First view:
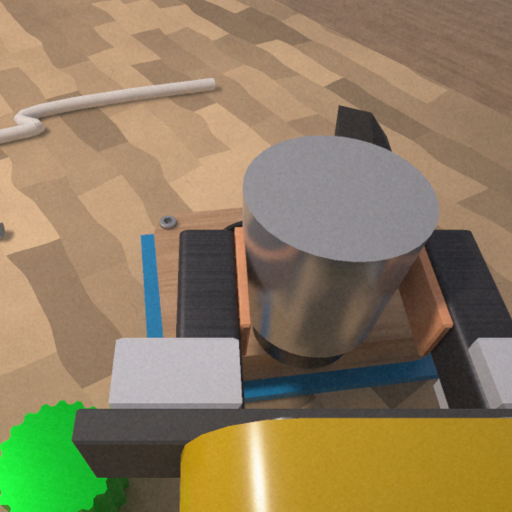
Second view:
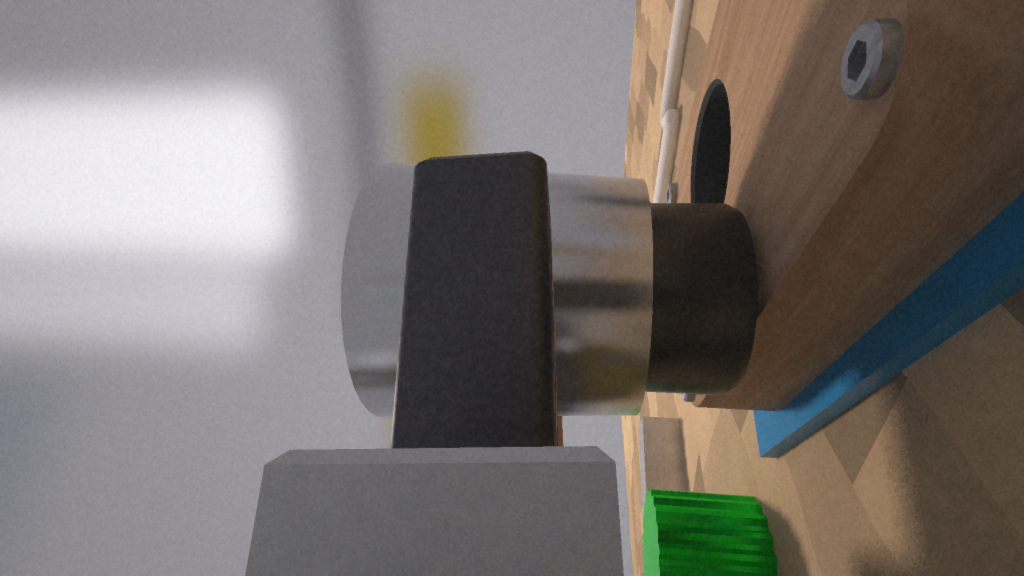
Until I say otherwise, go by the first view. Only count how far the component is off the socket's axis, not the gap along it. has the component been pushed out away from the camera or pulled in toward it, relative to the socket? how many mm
pulled in toward the camera, 28.4 mm
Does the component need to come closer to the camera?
No.
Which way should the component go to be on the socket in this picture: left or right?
left
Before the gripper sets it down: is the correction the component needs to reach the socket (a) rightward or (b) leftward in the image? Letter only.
b
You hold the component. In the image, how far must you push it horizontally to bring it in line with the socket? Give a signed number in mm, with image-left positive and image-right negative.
+17.9 mm
